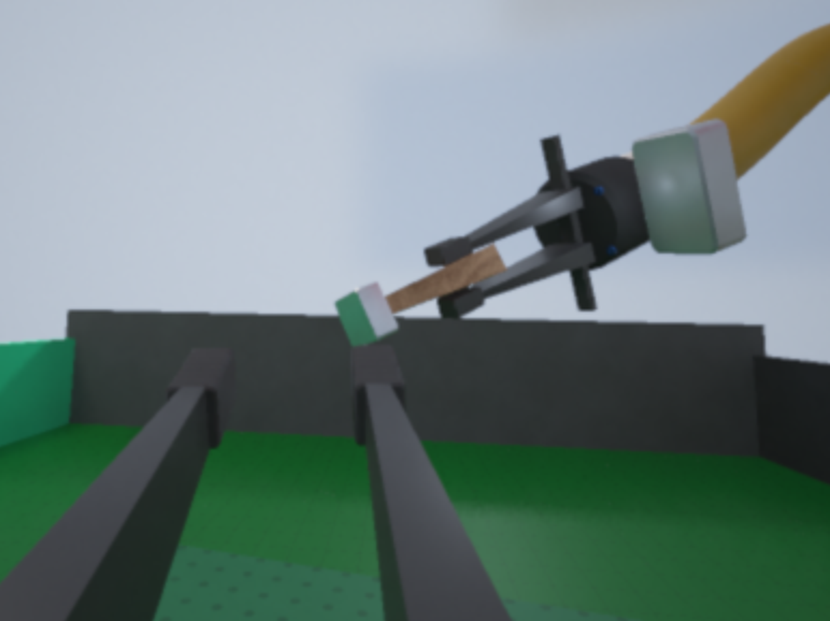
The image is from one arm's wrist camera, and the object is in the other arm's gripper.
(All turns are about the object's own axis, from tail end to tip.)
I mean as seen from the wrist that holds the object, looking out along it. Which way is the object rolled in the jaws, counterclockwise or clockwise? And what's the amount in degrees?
Clockwise, 17°

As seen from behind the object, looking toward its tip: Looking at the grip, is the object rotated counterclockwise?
No

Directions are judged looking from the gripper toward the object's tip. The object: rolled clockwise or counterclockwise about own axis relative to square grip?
Clockwise

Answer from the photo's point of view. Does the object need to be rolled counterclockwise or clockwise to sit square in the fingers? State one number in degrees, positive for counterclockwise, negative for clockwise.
-17
